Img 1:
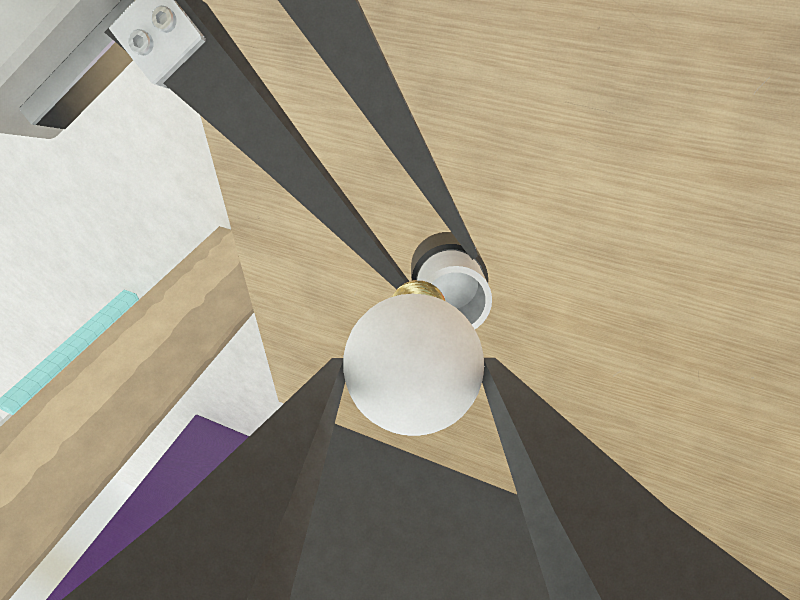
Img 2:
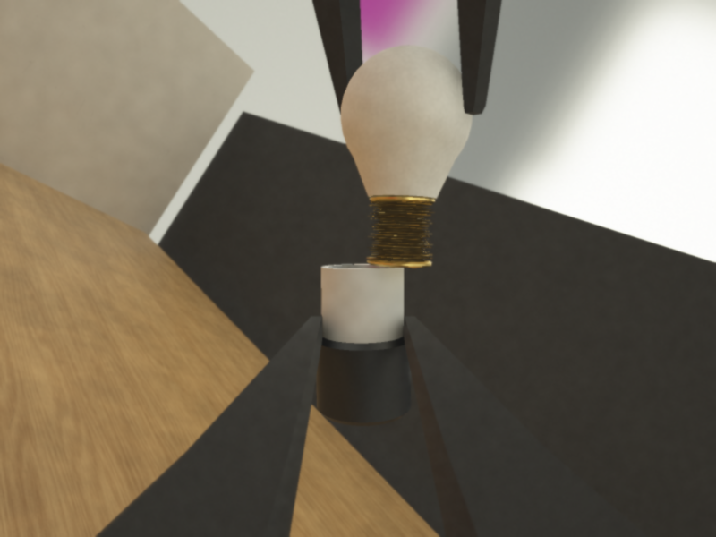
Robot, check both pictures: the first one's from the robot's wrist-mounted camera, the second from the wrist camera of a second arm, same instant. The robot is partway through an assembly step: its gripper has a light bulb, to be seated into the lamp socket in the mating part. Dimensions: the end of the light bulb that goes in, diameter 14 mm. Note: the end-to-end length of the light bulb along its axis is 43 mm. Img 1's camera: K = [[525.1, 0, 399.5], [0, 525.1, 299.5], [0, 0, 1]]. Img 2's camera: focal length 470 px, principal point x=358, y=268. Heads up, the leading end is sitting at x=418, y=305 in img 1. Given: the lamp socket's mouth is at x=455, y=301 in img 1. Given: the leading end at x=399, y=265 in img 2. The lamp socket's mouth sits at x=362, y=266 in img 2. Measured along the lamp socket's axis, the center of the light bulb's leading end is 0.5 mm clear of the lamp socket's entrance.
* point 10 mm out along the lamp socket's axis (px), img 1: x=458, y=316
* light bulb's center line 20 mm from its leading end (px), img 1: x=415, y=340
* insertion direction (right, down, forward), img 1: [0.01, -0.34, 0.94]
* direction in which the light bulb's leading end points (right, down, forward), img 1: [0.06, -0.35, 0.93]
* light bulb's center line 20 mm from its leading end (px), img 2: x=403, y=168
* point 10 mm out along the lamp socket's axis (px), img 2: x=361, y=220
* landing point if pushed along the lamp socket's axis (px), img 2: x=399, y=267
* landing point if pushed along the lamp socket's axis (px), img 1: x=418, y=305
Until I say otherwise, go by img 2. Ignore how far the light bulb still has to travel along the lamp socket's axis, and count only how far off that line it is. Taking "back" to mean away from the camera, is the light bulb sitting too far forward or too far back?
too far forward
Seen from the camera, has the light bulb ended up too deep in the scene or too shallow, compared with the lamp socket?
Too shallow
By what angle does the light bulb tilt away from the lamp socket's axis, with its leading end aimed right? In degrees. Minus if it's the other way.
-3
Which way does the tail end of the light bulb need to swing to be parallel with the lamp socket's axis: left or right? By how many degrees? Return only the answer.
3° left
